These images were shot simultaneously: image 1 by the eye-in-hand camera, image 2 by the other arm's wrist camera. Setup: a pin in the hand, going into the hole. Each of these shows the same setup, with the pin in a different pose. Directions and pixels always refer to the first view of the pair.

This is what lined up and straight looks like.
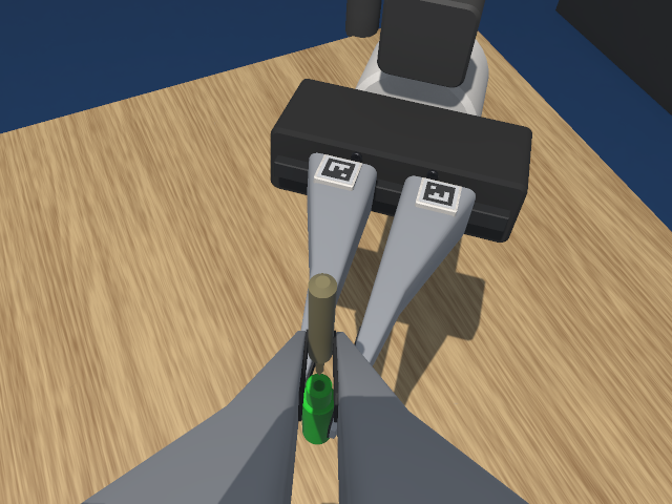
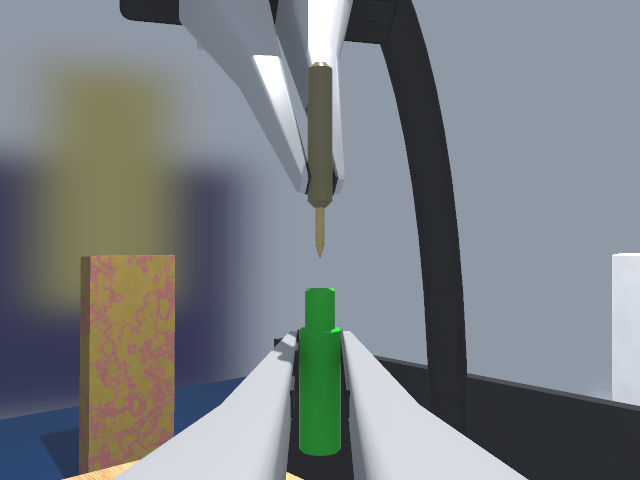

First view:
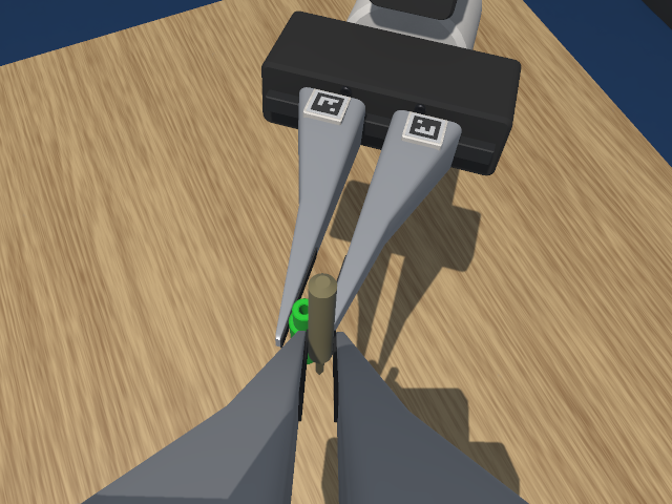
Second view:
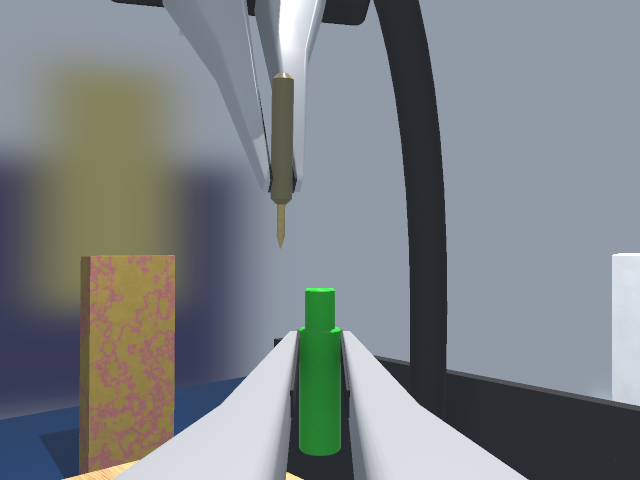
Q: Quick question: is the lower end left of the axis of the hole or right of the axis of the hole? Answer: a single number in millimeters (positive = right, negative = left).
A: 4.2
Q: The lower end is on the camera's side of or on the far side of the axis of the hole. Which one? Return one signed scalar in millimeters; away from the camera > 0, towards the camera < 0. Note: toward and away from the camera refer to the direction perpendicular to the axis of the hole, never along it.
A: -25.2
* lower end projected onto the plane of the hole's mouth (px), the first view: [319, 384]
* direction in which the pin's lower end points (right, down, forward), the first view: [-0.04, 0.56, 0.83]
